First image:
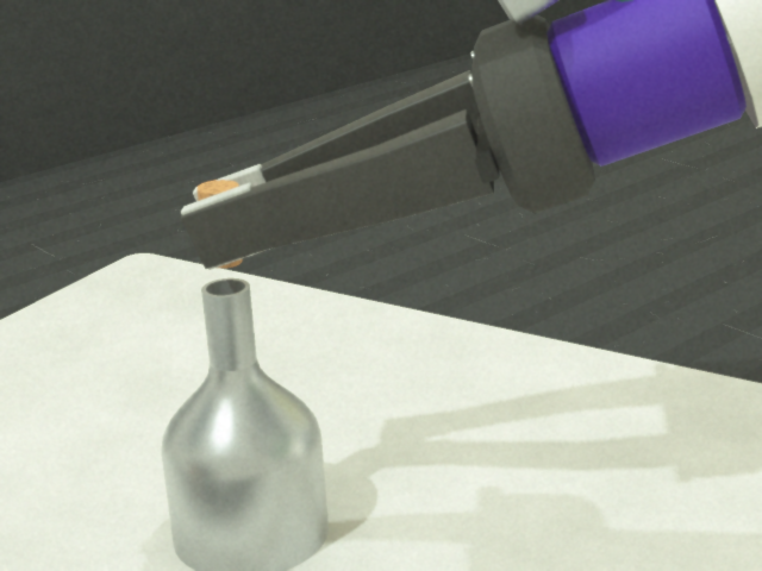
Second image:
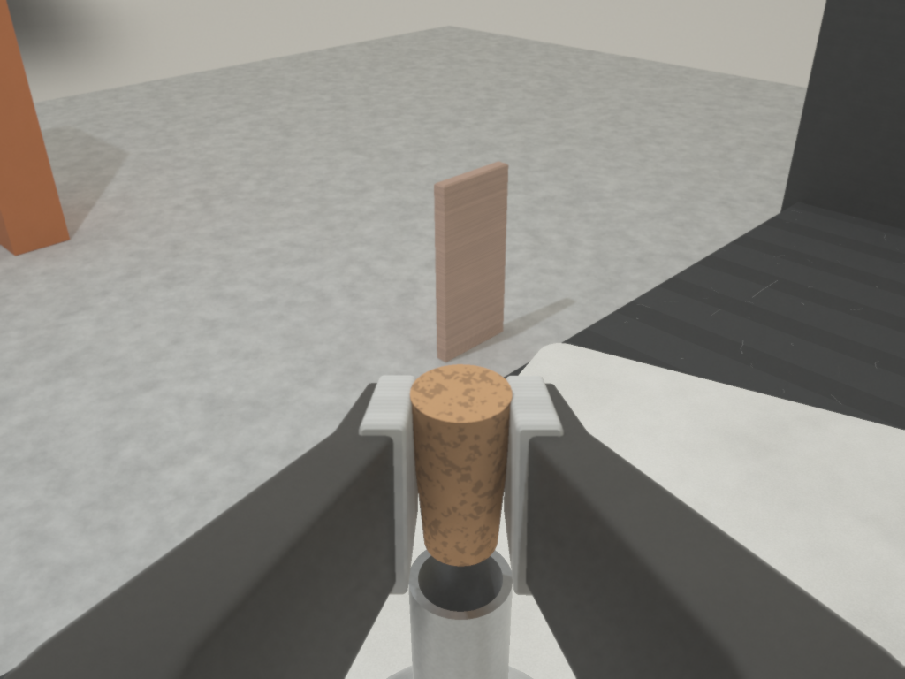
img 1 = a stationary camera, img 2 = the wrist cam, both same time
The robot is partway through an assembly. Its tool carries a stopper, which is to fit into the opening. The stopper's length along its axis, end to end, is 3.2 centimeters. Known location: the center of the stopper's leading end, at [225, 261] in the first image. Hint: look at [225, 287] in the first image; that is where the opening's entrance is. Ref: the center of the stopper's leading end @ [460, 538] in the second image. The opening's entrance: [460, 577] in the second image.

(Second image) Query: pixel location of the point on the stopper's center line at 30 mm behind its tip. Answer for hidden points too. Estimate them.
[461, 400]

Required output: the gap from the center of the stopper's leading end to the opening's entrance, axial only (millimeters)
11 mm

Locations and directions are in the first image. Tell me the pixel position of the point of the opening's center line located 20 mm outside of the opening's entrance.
[220, 241]

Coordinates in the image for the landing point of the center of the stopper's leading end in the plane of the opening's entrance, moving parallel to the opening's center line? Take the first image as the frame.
[228, 287]

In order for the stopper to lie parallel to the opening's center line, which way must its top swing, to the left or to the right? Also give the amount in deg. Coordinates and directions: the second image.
0 deg

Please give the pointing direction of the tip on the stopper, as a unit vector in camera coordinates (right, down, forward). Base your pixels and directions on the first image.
[0.05, 0.92, 0.39]

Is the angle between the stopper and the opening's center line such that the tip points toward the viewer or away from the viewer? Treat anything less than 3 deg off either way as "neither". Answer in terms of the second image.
neither

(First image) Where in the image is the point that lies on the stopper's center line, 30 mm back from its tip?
[218, 190]

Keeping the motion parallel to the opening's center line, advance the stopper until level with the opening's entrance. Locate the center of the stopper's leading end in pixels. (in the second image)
[460, 581]

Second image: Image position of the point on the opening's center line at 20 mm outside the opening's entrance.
[460, 496]

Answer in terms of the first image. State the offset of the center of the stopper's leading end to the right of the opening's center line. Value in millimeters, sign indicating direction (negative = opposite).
1

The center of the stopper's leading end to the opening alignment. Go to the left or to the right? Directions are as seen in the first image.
left
